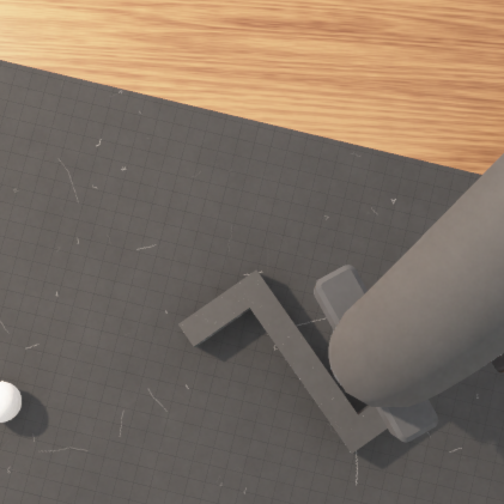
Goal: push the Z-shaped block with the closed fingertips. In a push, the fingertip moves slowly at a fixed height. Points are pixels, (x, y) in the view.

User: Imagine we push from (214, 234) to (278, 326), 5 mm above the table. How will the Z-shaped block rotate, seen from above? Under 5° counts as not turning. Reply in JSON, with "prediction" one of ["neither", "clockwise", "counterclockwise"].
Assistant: {"prediction": "neither"}
